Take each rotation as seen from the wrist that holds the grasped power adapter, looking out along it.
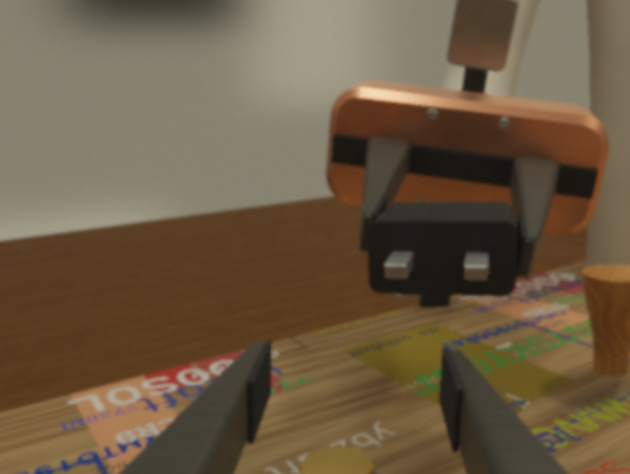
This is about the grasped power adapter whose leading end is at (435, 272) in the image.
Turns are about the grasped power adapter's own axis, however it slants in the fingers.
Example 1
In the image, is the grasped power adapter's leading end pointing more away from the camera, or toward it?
toward
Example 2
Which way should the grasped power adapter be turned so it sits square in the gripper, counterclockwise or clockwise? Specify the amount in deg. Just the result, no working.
counterclockwise, 9 deg
